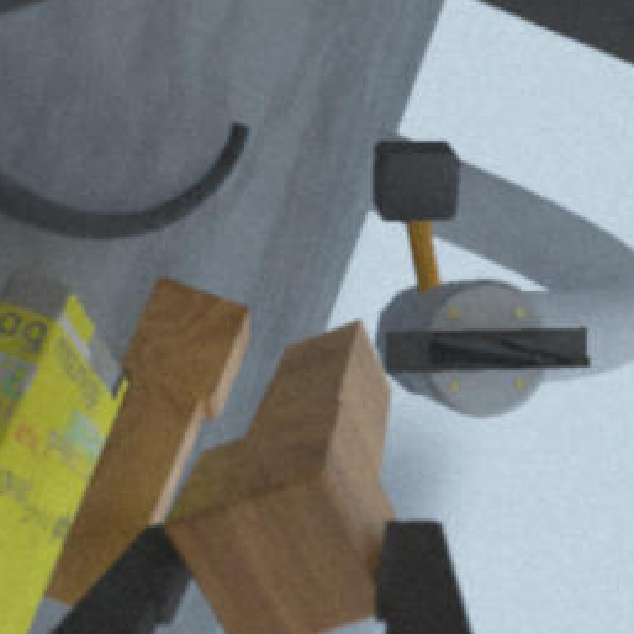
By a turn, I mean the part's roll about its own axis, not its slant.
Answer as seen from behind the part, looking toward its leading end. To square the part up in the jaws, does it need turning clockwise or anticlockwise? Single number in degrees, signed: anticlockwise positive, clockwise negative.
-19.9
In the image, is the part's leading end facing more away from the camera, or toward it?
Away
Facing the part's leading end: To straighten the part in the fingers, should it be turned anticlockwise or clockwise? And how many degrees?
19.9 deg anticlockwise
